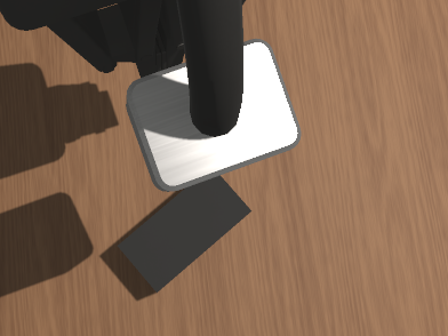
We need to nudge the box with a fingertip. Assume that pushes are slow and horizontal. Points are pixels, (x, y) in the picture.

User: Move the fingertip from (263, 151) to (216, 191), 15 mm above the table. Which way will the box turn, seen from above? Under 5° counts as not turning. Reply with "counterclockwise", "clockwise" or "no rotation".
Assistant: no rotation
